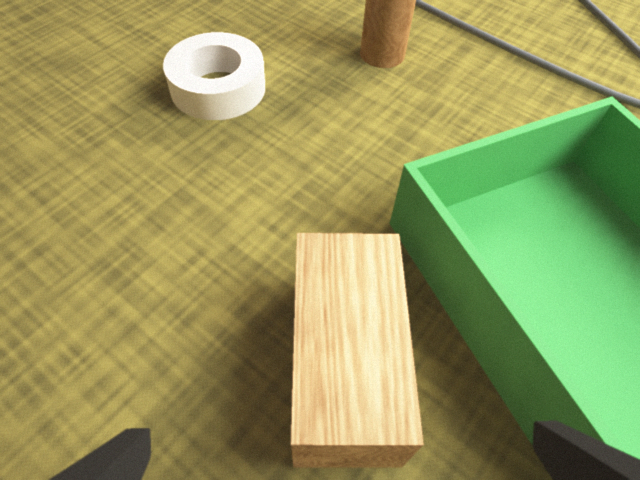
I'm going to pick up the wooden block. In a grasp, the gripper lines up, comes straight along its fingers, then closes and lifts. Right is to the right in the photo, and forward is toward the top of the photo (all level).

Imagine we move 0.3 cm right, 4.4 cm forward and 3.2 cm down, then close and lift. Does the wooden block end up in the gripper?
Yes

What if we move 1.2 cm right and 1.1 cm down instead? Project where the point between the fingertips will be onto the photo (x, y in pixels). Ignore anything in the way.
(388, 447)

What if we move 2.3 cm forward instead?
(342, 349)

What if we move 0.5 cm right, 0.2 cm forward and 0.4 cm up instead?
(363, 423)

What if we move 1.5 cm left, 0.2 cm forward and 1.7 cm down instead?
(286, 442)
